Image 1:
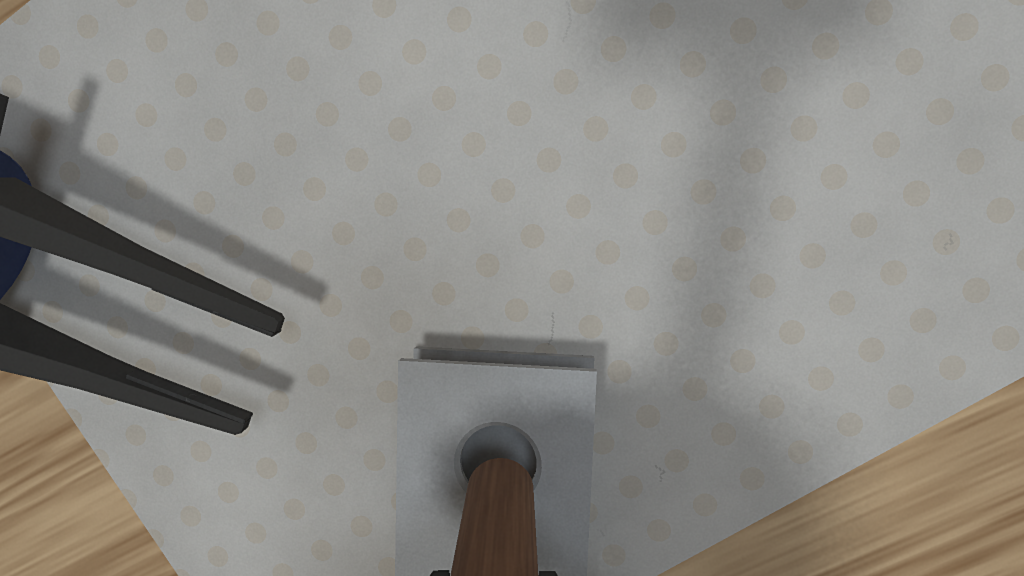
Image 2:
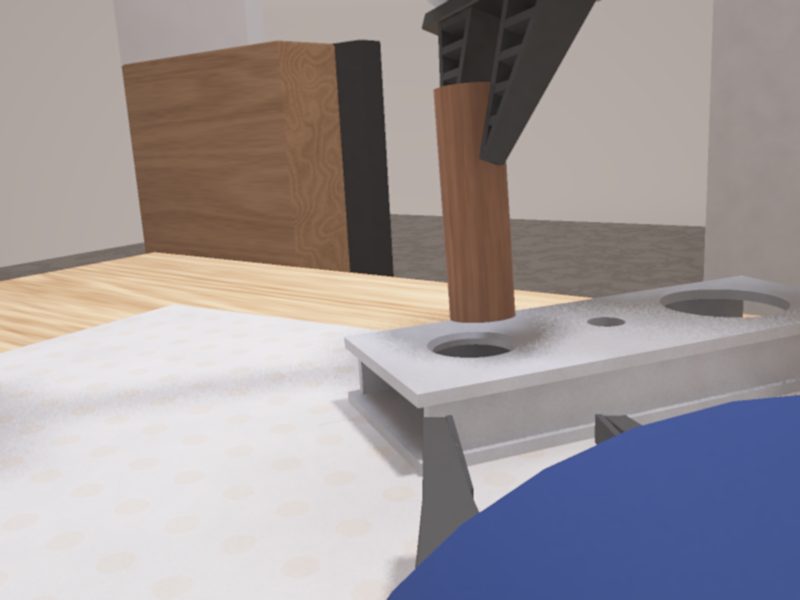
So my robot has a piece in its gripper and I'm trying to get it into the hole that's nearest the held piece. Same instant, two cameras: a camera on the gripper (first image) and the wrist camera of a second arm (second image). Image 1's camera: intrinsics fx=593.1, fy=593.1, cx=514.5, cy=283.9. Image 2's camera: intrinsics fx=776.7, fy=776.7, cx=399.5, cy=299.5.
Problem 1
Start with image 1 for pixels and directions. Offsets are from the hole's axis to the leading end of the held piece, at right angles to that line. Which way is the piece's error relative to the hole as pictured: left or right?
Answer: Right

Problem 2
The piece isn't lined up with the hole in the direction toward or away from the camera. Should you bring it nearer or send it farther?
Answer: Nearer

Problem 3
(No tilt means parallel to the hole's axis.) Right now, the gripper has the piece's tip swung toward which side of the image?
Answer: Left
